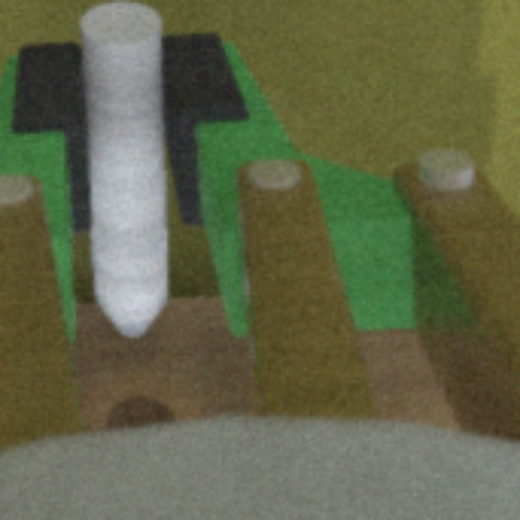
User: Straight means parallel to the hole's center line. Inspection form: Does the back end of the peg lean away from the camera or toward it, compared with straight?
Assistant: The back end leans 3° away from the camera.

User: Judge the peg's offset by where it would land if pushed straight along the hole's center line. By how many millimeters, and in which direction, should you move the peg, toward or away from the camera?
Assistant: 6.3 mm toward the camera
